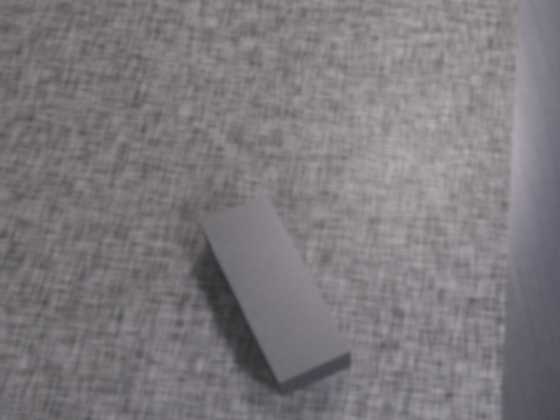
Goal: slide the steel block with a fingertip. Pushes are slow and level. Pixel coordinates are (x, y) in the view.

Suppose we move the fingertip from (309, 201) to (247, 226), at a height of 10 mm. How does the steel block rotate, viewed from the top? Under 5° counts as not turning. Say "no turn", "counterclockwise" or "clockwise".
counterclockwise
